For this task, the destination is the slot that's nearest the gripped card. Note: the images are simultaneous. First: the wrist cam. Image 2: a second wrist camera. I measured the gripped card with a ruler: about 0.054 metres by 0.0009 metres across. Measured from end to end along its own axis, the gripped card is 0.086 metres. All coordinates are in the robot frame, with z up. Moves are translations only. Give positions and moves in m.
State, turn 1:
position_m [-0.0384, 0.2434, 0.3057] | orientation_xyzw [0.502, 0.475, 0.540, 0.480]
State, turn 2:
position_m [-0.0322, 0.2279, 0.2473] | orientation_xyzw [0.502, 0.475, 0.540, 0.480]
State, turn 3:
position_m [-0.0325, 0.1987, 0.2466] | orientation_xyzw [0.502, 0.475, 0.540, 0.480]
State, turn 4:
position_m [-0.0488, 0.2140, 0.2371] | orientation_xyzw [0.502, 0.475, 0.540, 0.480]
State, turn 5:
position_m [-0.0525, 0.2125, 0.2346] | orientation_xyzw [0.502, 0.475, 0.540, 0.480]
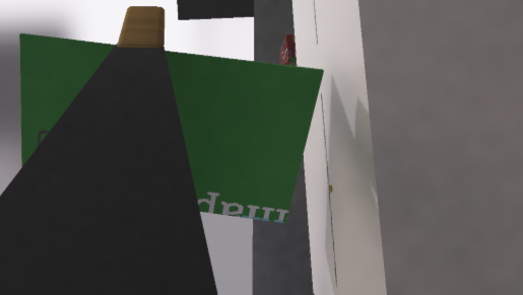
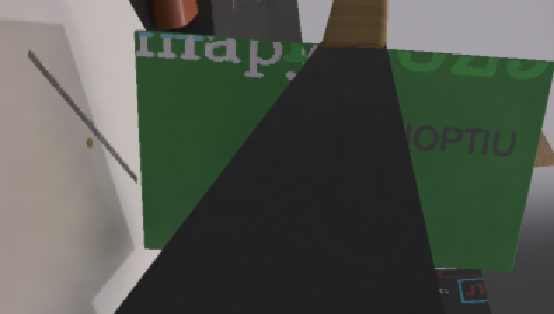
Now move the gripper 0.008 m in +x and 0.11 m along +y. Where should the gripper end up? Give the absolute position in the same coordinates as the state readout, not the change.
[-0.0445, 0.3225, 0.2346]

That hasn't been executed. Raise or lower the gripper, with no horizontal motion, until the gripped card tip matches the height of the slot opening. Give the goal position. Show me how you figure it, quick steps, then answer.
Now at [-0.0525, 0.2125, 0.2346]
Move by [0.0000, 0.0000, -0.0064]
x: -0.0525 + 0.0000 = -0.0525
y: 0.2125 + 0.0000 = 0.2125
z: 0.2346 - 0.0064 = 0.2282
Final answer: [-0.0525, 0.2125, 0.2282]

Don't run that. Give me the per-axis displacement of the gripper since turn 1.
[-0.0141, -0.0309, -0.0711]
